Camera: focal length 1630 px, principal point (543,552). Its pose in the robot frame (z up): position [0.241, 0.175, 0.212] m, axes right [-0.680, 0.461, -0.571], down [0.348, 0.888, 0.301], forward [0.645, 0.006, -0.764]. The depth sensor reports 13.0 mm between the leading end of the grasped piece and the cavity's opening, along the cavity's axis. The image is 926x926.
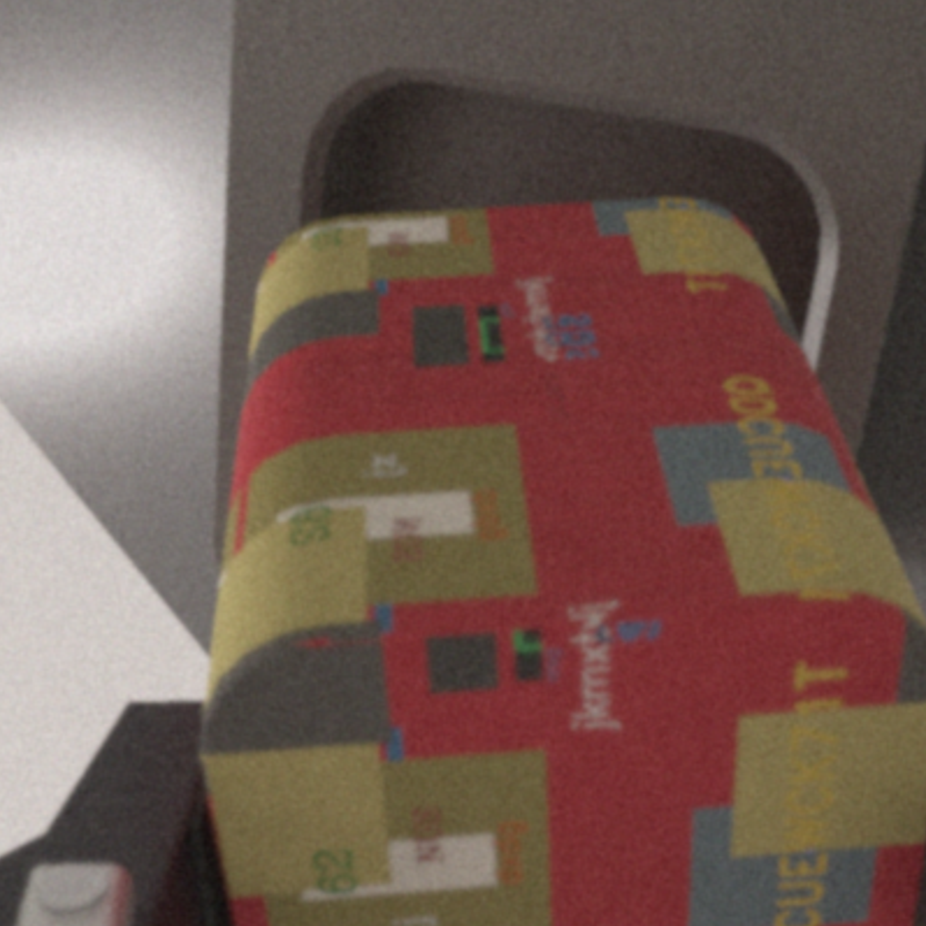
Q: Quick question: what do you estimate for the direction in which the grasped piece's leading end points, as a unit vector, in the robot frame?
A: [0.38, -0.55, -0.75]
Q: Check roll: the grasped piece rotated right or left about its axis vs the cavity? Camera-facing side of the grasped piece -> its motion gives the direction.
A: left
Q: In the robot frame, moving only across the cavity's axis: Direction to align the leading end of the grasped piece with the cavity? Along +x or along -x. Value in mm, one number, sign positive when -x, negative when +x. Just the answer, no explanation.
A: 3
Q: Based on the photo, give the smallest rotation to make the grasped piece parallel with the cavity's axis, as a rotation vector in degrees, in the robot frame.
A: [18, 8, 3]
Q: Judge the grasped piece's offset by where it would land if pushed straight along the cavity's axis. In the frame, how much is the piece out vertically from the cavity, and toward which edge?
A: 4 mm, toward the bottom edge
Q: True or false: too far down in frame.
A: True
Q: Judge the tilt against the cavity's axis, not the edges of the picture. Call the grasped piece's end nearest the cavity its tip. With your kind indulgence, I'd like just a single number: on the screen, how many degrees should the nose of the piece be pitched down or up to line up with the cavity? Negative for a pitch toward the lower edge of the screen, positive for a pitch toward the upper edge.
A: -10°
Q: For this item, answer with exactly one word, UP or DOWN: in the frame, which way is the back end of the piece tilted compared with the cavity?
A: DOWN
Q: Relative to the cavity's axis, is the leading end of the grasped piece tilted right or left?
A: left
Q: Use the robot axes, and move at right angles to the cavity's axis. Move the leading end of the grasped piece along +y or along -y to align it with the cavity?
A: -y
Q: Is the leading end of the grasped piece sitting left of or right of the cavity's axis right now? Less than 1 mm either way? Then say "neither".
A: neither
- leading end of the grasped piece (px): (518,430)
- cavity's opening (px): (544,359)
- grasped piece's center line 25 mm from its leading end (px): (535,558)
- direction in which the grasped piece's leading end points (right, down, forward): [-0.08, -0.58, 0.81]
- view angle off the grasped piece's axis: 31°
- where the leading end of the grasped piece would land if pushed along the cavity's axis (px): (541,392)
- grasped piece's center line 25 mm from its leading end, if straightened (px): (463,518)
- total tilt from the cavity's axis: 19°
